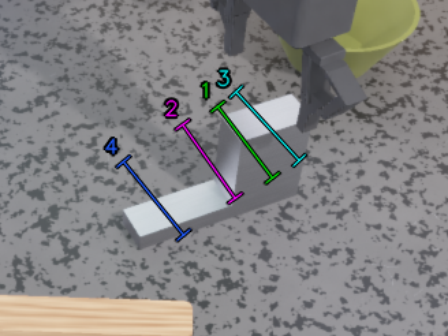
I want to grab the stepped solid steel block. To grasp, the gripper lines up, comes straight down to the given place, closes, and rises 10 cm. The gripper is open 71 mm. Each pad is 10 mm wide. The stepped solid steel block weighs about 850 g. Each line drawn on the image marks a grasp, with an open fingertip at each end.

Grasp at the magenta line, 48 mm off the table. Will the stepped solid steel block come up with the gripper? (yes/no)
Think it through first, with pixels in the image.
Open fingertips: (182, 124) and (235, 198)
Way in: clear.
Between the pads: nothing. They close 9 mm to the side of it.
Answer: no
